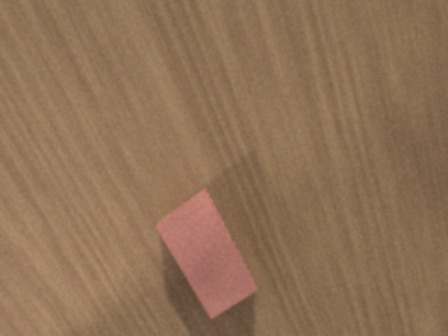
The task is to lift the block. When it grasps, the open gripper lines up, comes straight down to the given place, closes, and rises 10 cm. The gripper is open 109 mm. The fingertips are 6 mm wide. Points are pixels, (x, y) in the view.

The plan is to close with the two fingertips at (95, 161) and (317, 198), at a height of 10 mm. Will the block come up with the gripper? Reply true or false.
false
